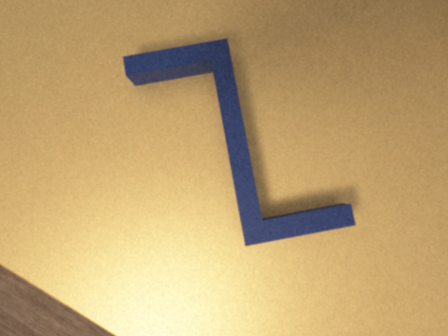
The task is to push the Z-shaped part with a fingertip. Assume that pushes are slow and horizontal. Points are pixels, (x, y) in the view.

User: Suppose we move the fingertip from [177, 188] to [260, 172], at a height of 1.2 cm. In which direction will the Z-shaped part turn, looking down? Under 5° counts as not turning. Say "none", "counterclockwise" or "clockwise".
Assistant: counterclockwise

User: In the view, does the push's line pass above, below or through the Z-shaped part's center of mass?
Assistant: Below it

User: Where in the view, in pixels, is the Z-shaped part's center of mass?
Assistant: [236, 141]

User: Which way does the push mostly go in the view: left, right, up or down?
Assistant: right
